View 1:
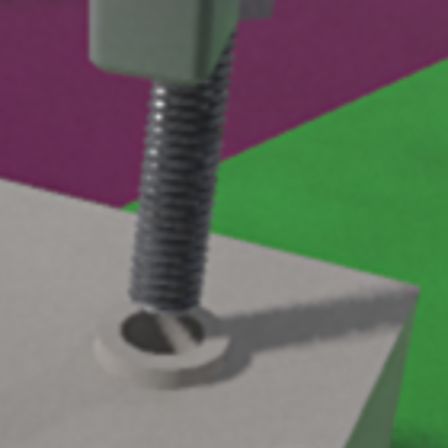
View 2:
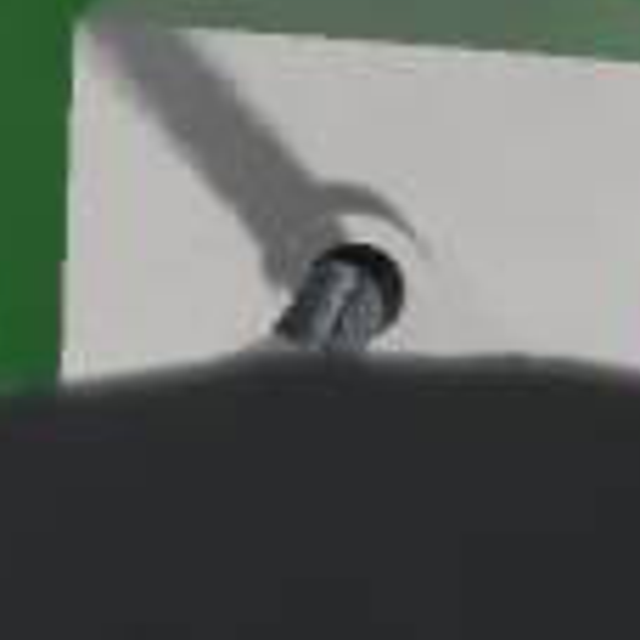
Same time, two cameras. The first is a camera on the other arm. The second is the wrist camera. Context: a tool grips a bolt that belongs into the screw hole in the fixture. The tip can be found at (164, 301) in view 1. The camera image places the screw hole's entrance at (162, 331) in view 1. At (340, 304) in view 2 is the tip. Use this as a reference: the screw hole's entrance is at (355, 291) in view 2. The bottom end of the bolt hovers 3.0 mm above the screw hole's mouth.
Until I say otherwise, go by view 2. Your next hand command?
Tilt the bolt's back end 7° to the right, pivoting on its tip. Move the bolt 1.1 mm to the right and 0.6 mm toward the viewer. Then push it straight in.
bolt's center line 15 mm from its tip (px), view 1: (180, 167)
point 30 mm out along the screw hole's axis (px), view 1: (185, 66)
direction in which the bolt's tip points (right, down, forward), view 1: [-0.12, 0.89, 0.44]
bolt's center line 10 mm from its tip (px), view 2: (321, 337)
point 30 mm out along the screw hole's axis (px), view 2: (340, 398)
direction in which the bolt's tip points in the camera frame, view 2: [0.16, -0.27, 0.95]
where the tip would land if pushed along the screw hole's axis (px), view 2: (342, 295)
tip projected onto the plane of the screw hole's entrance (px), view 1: (162, 325)
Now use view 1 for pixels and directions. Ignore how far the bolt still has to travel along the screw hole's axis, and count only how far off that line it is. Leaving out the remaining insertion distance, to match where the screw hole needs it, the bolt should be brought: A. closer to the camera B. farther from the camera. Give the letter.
A
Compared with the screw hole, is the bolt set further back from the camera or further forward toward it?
Further back
